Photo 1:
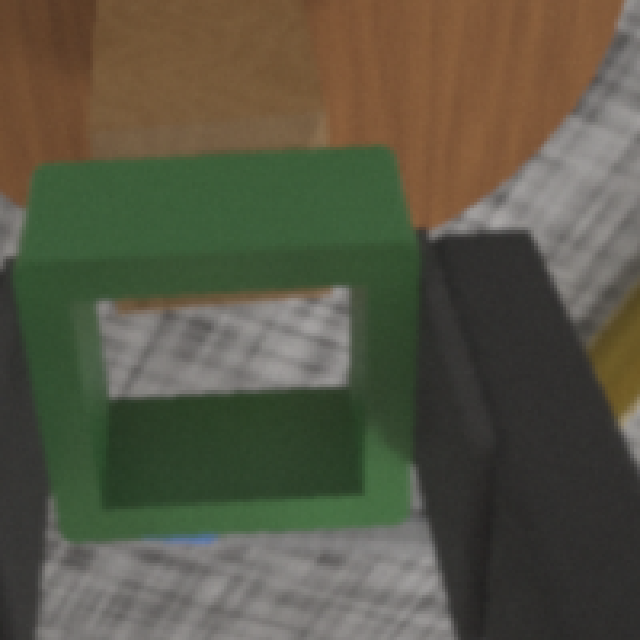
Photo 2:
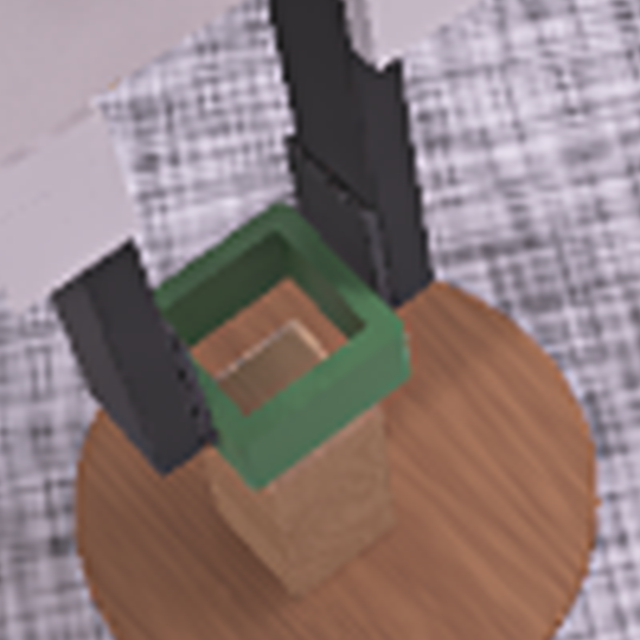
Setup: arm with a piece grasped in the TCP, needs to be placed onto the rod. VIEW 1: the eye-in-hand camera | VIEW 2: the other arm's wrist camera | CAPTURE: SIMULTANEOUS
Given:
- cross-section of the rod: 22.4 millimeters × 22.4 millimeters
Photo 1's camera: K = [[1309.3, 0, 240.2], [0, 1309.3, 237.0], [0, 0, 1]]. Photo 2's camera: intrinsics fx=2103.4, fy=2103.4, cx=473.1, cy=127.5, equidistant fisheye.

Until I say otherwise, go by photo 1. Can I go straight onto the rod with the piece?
Yes. It's lined up and straight, so push it straight on.
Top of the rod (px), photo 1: [217, 230]
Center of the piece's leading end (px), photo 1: [222, 297]
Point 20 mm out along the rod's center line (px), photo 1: [228, 369]
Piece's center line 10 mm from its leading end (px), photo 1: [225, 369]
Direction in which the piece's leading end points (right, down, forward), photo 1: [-0.03, -0.57, 0.82]
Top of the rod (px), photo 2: [281, 398]
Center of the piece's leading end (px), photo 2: [275, 367]
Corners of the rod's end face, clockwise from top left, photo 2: [201, 393], [290, 327], [363, 403], [272, 472]
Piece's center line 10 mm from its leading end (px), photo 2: [265, 335]
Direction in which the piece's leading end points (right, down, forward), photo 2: [0.06, 0.58, 0.81]
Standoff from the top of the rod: 10.4 mm
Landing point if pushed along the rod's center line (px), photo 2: [281, 398]
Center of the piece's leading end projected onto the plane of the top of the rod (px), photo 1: [217, 229]
